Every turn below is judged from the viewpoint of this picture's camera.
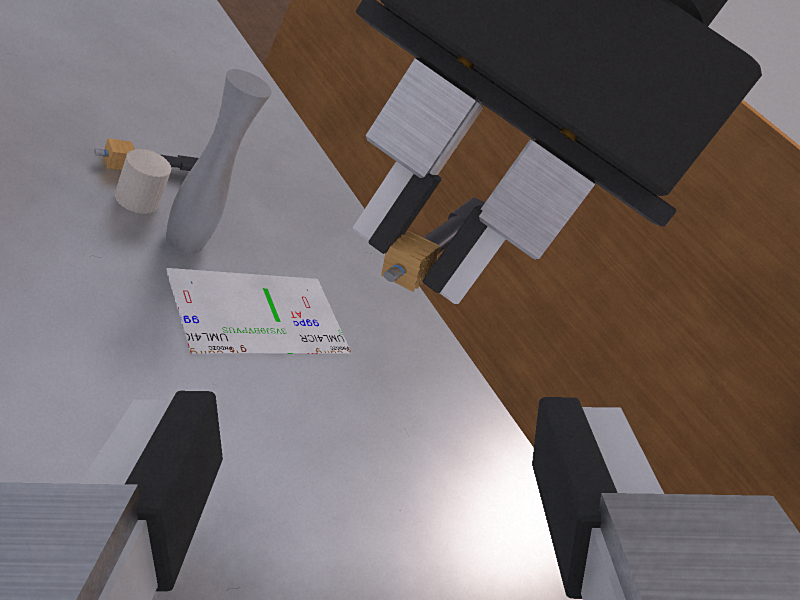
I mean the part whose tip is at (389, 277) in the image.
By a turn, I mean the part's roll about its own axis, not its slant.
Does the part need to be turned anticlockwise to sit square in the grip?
No
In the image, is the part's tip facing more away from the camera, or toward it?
Toward
